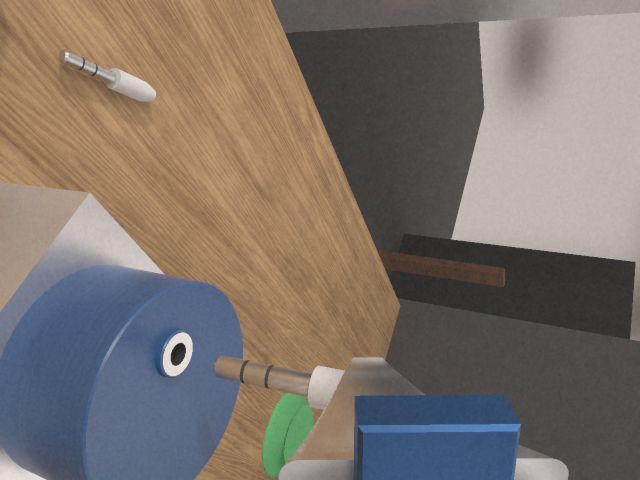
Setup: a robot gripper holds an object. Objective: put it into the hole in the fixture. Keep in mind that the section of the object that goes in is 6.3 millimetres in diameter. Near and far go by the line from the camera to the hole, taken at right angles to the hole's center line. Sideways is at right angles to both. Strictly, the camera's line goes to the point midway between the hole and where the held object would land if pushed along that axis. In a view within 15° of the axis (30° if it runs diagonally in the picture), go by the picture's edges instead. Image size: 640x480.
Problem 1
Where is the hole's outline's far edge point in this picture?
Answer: (185, 356)
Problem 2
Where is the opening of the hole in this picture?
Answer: (178, 354)
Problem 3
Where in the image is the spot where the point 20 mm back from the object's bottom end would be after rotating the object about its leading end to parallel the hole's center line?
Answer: (277, 382)
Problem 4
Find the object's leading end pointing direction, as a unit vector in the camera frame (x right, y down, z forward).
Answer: [-0.93, -0.10, 0.35]
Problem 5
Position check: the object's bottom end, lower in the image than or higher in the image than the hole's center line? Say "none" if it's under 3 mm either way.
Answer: none
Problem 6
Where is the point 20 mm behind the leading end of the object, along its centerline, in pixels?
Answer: (281, 379)
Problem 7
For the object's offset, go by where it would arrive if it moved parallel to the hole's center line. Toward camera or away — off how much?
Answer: 4 mm away from the camera.
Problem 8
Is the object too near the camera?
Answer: No
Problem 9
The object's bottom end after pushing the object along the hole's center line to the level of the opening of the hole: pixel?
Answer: (185, 356)
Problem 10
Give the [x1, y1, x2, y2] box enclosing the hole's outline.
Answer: [170, 342, 185, 365]
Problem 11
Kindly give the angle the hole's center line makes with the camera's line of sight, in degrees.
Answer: 53 degrees
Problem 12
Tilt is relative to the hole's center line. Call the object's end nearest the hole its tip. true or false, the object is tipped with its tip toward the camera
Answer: true
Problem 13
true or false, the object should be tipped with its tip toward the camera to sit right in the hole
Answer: false
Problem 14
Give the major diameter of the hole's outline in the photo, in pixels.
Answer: 24 px
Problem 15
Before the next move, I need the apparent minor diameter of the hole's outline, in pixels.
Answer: 14 px
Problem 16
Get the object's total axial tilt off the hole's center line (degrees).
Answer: 5 degrees
